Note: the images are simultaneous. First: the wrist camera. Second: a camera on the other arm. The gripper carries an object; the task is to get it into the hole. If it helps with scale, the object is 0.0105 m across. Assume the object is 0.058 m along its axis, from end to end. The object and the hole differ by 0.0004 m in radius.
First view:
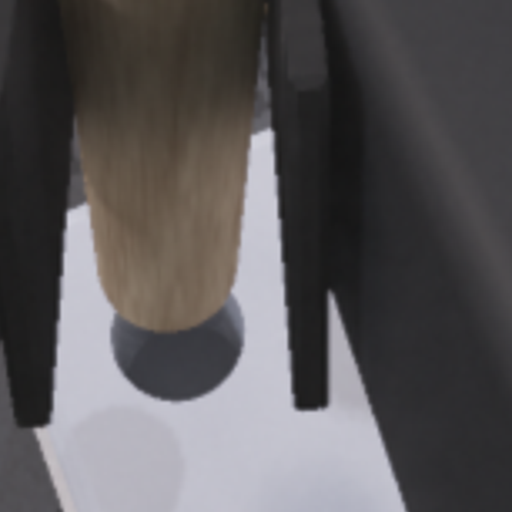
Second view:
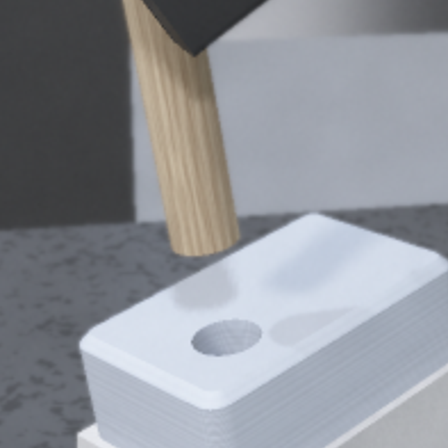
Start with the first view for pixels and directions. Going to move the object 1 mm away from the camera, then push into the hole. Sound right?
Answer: No. That move goes the wrong way. Swing the object's back end 3° left, pivoting on its tip. Shift the object 1 mm towards the camera. Then push it straight in.
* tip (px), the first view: (167, 261)
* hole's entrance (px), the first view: (177, 333)
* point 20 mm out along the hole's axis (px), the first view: (165, 260)
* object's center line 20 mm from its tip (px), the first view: (165, 164)
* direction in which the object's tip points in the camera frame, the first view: [-0.07, 0.49, 0.87]
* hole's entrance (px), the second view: (226, 337)
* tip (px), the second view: (205, 240)
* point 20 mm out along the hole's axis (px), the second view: (207, 222)
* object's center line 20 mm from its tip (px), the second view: (182, 115)
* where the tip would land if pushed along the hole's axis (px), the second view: (222, 338)
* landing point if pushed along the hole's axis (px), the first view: (177, 323)
